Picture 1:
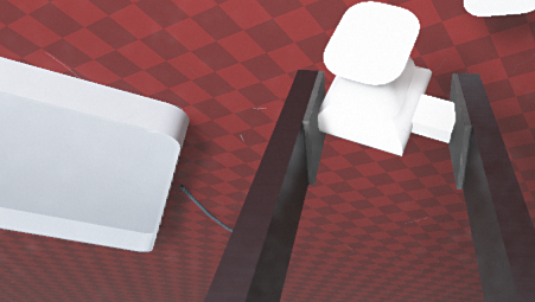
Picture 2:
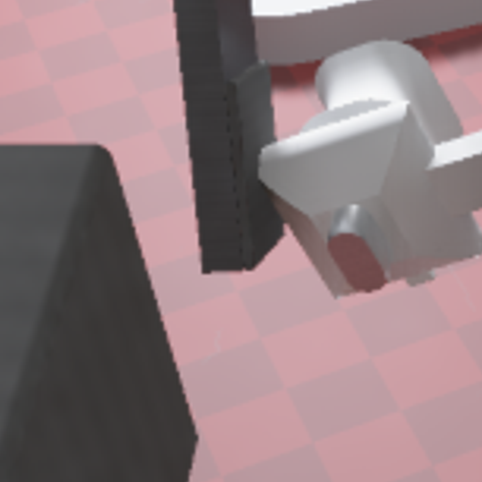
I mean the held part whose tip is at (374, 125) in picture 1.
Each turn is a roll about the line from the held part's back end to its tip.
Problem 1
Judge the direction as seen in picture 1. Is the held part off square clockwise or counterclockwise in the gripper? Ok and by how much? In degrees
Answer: clockwise, 17.5 deg

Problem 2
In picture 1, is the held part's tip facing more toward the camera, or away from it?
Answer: away
